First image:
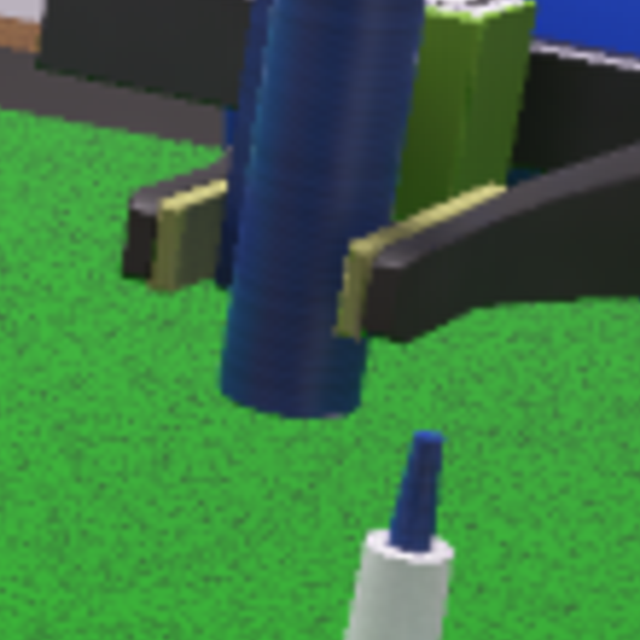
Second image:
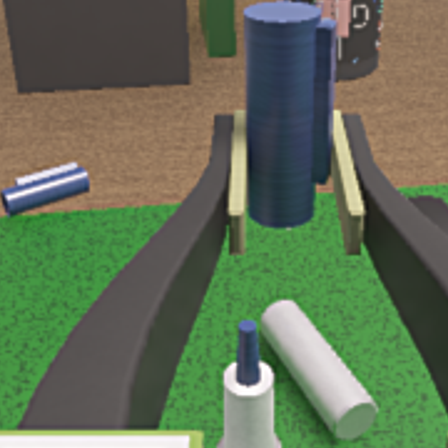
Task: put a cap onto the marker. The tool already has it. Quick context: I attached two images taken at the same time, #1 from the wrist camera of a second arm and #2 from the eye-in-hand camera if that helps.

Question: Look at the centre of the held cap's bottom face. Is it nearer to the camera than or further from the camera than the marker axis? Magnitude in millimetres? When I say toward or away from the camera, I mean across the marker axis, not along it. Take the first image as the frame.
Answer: 18 mm nearer

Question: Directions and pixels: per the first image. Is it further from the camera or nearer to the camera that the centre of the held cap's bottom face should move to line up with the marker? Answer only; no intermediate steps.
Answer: Further
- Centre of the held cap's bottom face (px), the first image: [287, 396]
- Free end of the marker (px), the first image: [429, 435]
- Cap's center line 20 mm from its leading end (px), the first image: [325, 153]
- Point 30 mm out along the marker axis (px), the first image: [490, 89]
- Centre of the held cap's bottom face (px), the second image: [281, 211]
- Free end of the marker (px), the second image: [247, 325]
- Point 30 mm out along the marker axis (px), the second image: [245, 143]
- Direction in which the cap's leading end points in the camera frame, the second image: [0.01, 0.90, 0.43]
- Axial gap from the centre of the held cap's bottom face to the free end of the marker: 7 mm
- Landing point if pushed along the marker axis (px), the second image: [280, 245]
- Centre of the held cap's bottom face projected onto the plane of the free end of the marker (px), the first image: [275, 476]

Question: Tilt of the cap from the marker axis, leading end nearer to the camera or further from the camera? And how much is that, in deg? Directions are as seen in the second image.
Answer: 1° nearer

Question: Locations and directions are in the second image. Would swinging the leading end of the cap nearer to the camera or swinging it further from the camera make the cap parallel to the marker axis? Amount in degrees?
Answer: 1° further
